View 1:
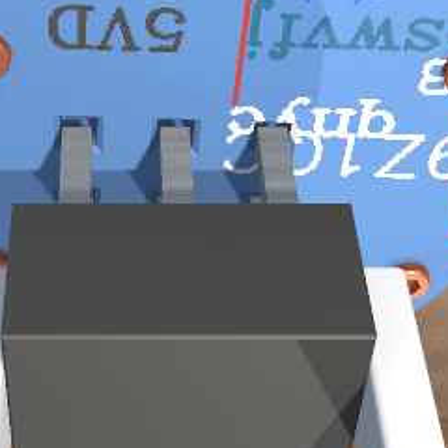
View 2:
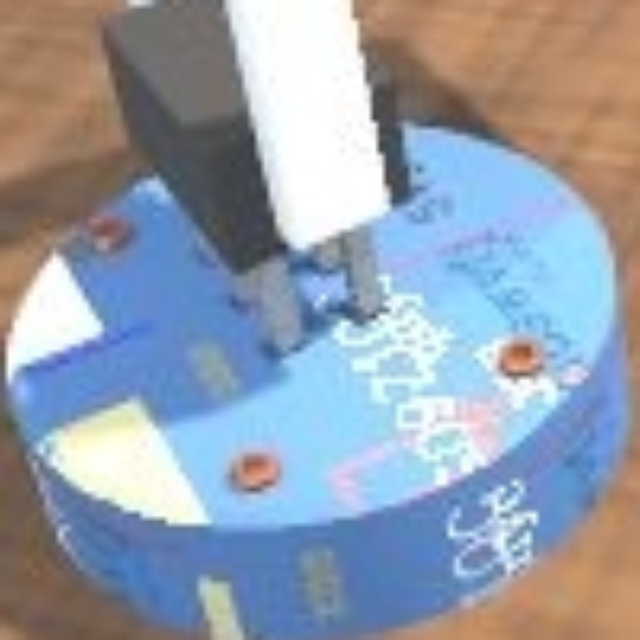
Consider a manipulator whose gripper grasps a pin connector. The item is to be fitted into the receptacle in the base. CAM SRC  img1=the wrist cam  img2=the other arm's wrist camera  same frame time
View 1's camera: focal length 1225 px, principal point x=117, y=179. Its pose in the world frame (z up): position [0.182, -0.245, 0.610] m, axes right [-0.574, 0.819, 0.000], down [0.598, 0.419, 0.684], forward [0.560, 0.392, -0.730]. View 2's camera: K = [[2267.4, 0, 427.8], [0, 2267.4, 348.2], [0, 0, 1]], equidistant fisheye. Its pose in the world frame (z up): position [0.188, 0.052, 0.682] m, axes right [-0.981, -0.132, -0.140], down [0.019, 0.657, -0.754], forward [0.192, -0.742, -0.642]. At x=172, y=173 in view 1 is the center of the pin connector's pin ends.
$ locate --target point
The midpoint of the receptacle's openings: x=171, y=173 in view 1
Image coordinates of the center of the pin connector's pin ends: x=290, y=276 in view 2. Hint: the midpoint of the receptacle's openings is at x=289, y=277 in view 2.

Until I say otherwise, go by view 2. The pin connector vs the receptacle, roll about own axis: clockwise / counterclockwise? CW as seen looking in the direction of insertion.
counterclockwise

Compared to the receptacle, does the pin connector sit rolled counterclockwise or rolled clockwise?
counterclockwise

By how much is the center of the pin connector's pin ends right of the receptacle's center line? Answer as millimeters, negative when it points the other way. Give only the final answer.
0.1

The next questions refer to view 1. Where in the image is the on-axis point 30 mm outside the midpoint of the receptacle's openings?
x=180, y=359

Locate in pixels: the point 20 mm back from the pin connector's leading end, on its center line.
x=178, y=291

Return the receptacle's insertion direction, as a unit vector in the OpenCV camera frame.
[0.00, -0.68, 0.73]

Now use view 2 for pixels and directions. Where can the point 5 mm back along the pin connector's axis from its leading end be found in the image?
x=283, y=247

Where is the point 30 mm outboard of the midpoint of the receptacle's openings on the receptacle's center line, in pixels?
x=247, y=94

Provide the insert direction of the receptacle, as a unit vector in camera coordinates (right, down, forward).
[0.14, 0.75, 0.64]

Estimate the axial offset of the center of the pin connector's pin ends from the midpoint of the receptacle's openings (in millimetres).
0.1

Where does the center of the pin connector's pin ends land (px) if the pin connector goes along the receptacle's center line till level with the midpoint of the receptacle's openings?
x=290, y=277

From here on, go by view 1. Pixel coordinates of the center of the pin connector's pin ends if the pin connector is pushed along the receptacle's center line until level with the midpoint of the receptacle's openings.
x=172, y=172
